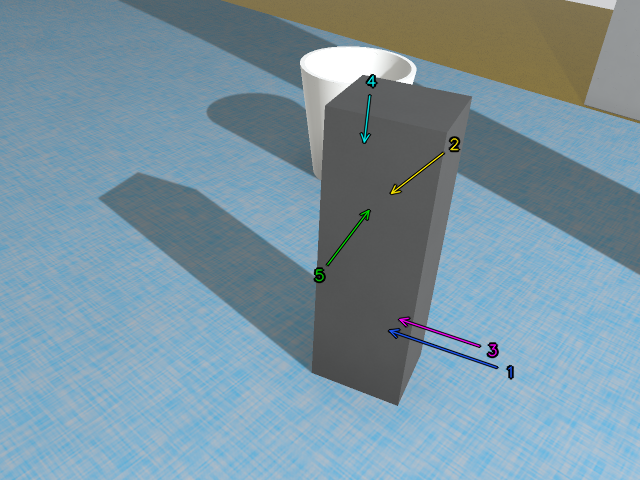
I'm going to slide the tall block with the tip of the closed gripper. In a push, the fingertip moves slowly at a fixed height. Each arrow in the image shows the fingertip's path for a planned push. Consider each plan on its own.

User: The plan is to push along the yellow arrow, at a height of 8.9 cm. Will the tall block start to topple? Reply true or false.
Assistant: true

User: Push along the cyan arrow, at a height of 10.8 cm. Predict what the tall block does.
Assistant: It starts to tip over.
